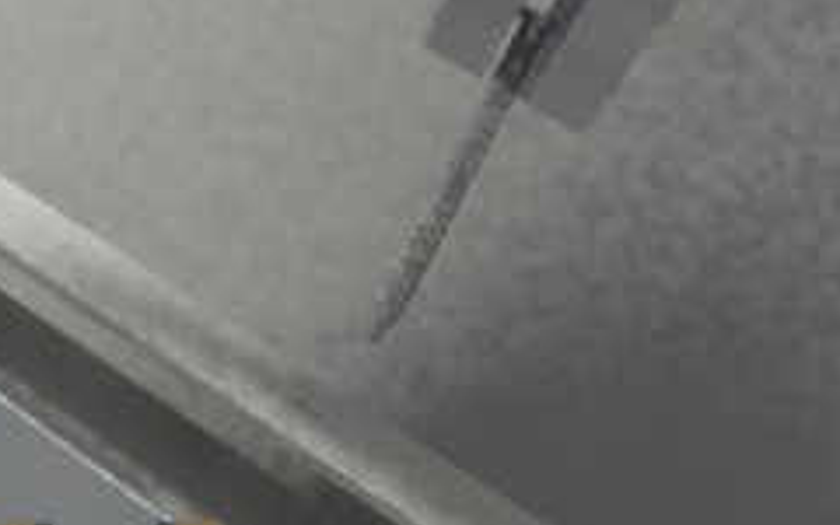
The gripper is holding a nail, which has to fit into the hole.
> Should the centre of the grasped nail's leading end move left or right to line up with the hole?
Left
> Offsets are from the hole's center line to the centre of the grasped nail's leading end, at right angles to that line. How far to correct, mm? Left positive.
2.4 mm
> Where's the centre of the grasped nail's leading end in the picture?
(373, 342)
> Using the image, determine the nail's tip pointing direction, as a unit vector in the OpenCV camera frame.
[-0.43, 0.88, 0.18]
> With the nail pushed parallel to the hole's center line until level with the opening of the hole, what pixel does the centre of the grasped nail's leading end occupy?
(334, 418)
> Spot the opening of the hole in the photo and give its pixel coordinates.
(310, 407)
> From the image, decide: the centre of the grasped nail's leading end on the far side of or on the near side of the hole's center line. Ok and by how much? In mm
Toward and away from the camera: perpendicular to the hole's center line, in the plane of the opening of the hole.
Far side, 0.5 mm
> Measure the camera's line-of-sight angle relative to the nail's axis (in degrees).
79°
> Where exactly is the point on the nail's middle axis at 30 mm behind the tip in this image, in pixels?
(520, 53)
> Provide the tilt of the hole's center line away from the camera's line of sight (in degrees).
76°
